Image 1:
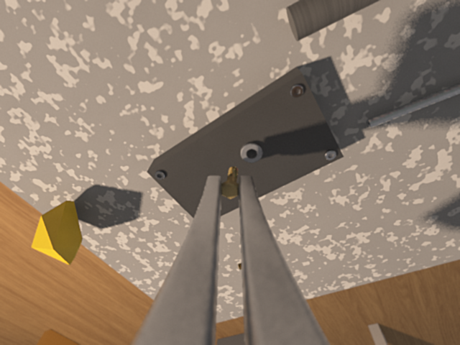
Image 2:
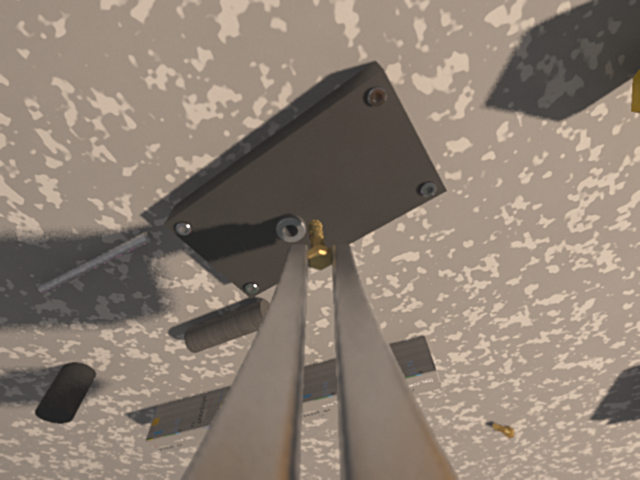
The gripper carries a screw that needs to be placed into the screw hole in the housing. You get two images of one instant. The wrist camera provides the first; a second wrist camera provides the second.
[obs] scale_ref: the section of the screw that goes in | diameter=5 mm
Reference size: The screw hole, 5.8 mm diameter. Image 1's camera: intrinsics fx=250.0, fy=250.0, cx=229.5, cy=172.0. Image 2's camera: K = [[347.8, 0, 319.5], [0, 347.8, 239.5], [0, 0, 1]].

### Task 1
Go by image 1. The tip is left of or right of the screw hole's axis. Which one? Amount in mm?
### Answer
Left, 9 mm

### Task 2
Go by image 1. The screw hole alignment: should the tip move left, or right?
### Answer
Right

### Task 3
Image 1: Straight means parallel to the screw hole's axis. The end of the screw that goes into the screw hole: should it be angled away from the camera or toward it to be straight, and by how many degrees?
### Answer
Toward the camera, 3.2°

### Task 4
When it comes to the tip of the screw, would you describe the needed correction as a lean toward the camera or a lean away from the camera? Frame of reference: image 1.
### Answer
Toward

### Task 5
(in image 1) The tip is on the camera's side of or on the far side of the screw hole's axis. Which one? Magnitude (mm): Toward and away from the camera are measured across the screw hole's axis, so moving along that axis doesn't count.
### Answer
Far side, 6 mm
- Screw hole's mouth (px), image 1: (251, 153)
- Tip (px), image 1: (233, 170)
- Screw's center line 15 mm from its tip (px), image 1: (230, 186)
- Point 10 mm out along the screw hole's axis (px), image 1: (252, 163)
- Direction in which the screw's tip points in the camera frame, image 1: [0.11, -0.50, 0.86]
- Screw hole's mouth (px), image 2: (290, 230)
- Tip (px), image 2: (314, 225)
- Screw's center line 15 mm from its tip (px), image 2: (319, 252)
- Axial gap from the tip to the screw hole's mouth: 6 mm
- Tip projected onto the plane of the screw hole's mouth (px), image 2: (314, 216)
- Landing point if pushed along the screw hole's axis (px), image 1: (234, 164)

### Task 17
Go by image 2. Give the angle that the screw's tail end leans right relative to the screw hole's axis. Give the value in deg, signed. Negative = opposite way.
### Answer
4.2

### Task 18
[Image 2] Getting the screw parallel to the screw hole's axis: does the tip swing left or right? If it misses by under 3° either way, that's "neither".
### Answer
Right

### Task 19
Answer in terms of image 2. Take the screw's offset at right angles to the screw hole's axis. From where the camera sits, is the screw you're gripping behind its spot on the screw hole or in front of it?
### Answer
In front

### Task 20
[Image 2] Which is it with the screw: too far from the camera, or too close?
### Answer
Too close to the camera, 7 mm.
